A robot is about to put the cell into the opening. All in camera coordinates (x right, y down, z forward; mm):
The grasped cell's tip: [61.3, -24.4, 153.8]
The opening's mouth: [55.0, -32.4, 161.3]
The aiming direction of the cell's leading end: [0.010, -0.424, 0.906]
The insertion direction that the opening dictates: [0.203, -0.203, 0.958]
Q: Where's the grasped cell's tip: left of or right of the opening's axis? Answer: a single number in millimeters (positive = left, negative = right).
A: -8.0
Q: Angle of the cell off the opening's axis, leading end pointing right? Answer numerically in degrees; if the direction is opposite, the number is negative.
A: -11
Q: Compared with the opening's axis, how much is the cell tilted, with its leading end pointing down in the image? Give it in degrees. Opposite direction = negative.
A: -13
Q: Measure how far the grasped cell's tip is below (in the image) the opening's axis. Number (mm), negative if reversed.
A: 6.3
